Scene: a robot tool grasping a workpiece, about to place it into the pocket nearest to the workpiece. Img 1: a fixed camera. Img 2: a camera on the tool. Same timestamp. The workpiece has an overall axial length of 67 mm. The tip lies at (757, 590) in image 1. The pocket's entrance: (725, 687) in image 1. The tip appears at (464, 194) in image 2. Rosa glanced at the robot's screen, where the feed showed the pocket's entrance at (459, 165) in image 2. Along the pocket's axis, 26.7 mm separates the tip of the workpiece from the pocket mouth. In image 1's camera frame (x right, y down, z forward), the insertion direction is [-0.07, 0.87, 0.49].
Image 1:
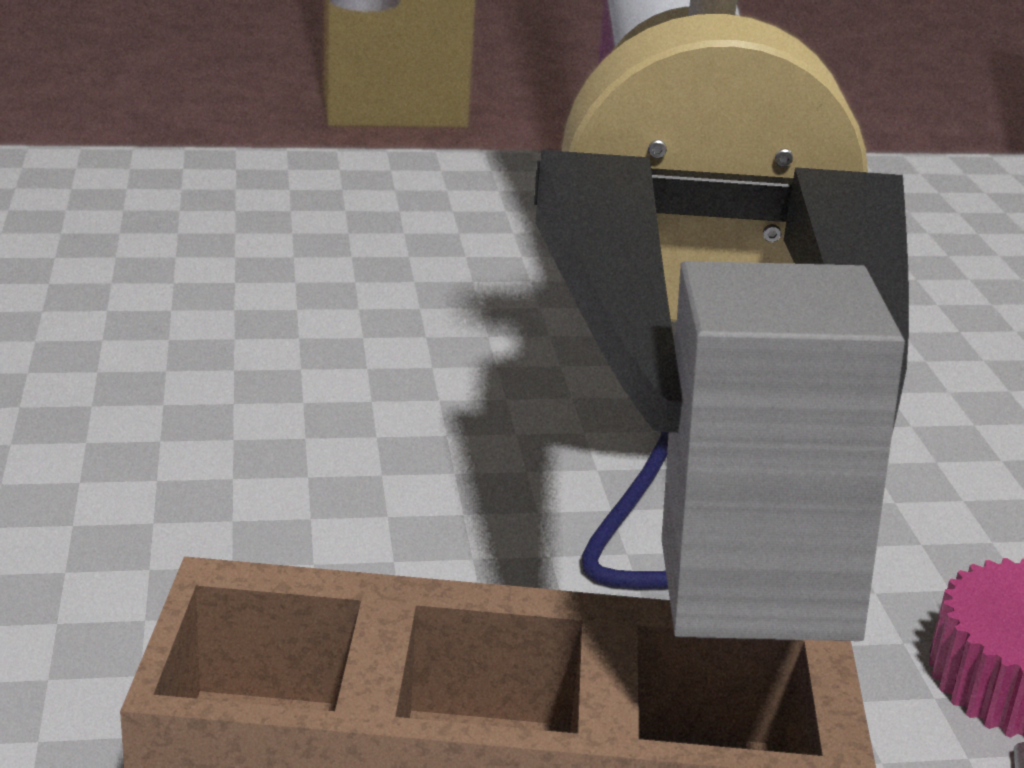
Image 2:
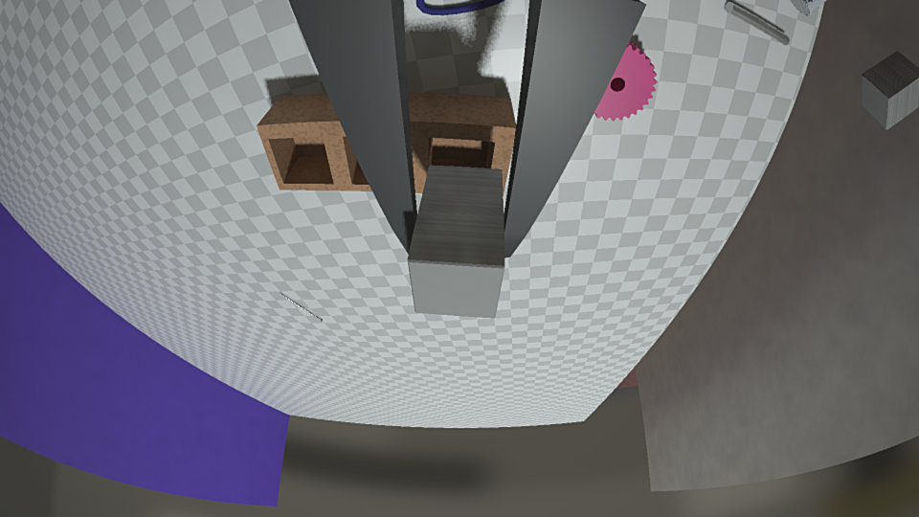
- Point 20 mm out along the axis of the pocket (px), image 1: (737, 615)
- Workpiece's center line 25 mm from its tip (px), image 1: (767, 487)
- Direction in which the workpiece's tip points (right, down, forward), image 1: [-0.02, 0.91, 0.42]
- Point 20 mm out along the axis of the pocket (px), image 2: (459, 186)
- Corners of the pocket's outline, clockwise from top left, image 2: (428, 137), (495, 142), (487, 190), (428, 187)
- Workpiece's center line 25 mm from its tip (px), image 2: (461, 225)
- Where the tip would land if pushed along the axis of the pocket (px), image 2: (465, 165)
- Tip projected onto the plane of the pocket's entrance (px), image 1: (740, 687)
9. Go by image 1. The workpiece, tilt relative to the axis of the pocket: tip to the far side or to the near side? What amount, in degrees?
4° to the near side
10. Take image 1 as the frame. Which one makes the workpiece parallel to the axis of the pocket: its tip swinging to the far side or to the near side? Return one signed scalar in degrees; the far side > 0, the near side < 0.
+4
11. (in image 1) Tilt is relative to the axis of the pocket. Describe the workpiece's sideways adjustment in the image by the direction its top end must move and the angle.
Right, 3°
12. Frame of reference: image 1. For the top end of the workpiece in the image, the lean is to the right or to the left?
left
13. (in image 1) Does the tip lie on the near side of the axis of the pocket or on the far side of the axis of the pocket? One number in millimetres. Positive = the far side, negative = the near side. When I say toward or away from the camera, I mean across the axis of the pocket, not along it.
+1.0
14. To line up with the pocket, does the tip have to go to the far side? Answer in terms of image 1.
No
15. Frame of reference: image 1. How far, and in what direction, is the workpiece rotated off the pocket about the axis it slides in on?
3 degrees counterclockwise
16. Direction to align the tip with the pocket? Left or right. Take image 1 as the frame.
Left
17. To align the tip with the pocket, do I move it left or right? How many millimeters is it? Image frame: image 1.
3.1 mm left
